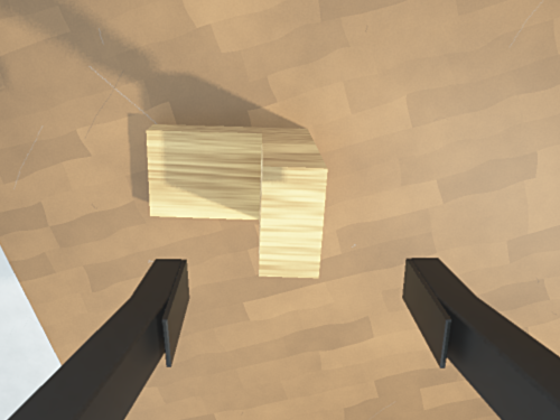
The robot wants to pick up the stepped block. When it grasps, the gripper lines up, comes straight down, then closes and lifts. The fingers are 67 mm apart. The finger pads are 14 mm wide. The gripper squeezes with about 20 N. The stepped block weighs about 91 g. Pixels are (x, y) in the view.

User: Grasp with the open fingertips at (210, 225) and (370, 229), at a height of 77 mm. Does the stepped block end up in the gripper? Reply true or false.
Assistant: false
